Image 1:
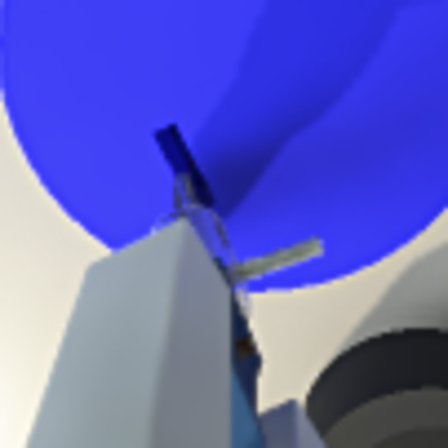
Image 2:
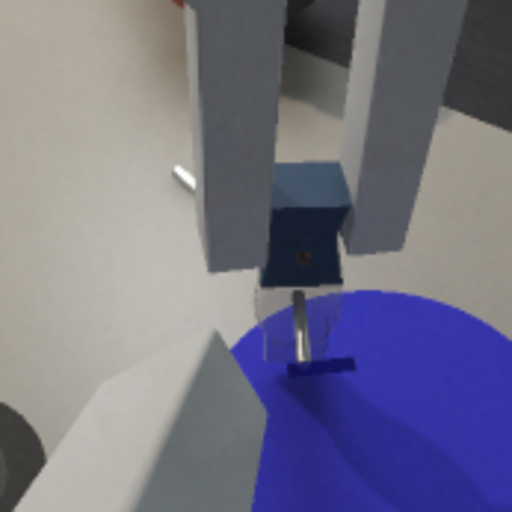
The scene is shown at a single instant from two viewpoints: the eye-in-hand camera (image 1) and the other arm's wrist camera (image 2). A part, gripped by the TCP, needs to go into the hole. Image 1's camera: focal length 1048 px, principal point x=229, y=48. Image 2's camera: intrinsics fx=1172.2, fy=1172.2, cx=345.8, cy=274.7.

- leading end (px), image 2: x=294, y=357
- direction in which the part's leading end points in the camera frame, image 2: [-0.07, 0.62, 0.78]
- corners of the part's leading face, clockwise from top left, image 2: x=265, y=354, x=323, y=352, x=323, y=360, x=265, y=362
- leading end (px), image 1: x=194, y=211
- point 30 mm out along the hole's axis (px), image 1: x=154, y=290
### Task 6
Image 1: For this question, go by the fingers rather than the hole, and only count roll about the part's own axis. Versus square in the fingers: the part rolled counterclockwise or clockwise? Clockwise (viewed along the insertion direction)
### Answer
clockwise
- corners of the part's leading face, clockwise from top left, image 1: x=173, y=179, x=186, y=174, x=215, y=243, x=202, y=248
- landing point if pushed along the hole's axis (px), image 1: x=196, y=203
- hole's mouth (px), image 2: x=321, y=366
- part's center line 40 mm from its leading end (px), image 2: x=303, y=207
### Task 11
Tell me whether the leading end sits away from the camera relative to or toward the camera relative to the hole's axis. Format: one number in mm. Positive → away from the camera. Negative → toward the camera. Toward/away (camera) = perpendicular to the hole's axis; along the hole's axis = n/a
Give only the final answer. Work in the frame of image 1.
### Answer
4.4
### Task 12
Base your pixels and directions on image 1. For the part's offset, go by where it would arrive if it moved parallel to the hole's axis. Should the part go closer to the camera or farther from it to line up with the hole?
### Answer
Closer
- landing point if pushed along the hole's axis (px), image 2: x=293, y=366
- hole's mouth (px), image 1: x=184, y=168
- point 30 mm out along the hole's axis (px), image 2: x=335, y=245
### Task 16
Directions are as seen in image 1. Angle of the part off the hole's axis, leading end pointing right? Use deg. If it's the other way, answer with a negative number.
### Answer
-6
